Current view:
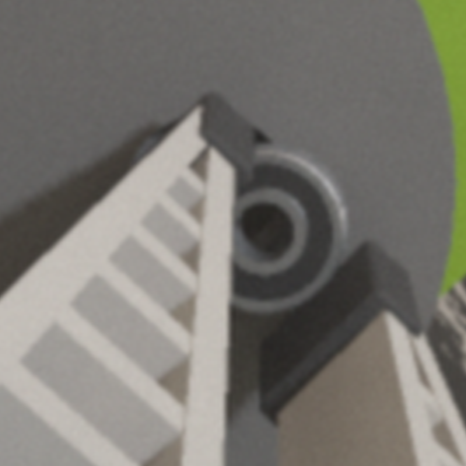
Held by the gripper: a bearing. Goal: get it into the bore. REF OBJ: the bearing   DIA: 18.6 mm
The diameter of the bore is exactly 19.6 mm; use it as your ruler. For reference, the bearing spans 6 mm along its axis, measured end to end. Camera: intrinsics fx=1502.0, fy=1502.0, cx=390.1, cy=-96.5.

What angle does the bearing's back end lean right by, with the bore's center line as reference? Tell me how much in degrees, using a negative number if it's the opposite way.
-6
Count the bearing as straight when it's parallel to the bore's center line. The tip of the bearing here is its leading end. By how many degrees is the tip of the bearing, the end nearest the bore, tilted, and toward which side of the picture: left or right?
6° to the right
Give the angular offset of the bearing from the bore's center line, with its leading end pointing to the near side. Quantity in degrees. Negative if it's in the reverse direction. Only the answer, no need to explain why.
-9
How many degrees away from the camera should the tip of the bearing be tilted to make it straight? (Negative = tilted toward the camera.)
-9°
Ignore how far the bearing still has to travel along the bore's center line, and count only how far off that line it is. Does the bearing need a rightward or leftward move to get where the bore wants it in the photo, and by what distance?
Leftward, 7 mm
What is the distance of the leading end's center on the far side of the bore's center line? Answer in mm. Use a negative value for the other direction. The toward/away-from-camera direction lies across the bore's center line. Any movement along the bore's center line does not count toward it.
2
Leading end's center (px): (269, 221)
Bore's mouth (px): (208, 191)
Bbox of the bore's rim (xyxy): [126, 113, 289, 268]
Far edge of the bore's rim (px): (205, 269)
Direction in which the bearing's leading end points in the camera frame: [0.02, 0.01, 1.00]
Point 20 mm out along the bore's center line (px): (201, 254)
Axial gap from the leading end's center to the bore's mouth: 4 mm
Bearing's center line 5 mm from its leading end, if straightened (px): (269, 237)
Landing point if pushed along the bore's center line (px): (269, 211)
